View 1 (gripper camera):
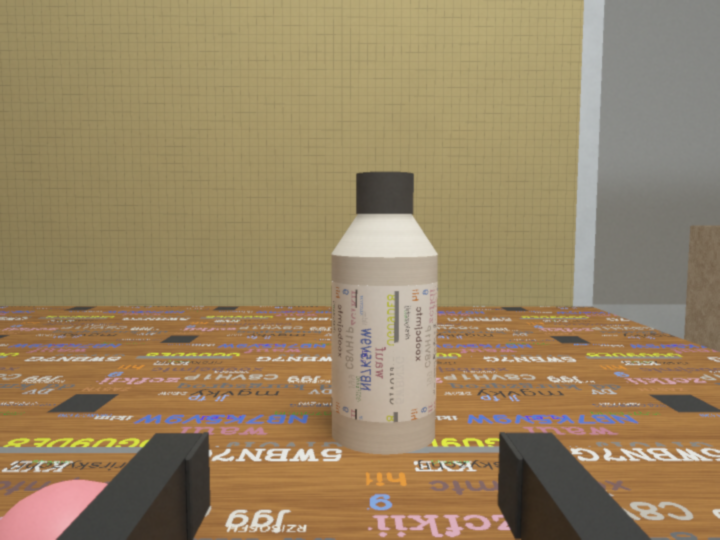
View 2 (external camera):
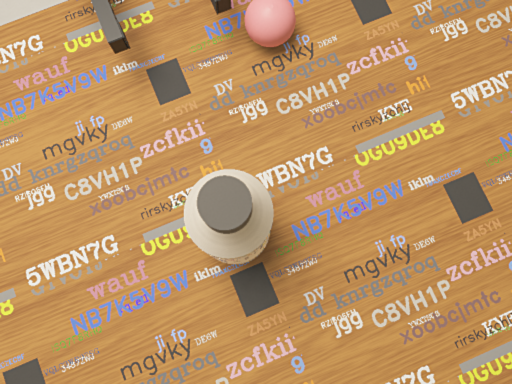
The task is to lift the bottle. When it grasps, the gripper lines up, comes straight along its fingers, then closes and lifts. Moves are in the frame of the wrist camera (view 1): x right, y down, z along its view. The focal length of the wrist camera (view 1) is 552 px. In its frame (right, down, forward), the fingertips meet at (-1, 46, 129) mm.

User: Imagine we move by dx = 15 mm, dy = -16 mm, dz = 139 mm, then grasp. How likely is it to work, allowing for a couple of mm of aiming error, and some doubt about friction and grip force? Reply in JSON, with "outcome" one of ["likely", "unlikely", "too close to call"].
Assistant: {"outcome": "likely"}

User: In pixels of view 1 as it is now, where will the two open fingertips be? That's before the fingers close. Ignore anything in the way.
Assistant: (319, 331) and (457, 331)

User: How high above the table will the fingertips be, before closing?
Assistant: 53 mm

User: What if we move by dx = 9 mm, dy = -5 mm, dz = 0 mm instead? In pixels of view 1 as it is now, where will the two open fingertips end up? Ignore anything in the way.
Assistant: (250, 445) and (538, 445)

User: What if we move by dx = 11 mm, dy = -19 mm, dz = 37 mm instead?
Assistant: (281, 360) and (505, 360)

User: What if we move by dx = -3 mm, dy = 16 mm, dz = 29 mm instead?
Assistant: (226, 489) and (461, 488)

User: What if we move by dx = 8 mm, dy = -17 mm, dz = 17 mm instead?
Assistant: (258, 378) and (511, 378)

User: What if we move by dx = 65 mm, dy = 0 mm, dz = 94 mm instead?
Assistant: (434, 384) and (600, 384)

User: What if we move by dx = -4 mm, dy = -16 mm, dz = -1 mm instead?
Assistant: (190, 401) and (482, 401)
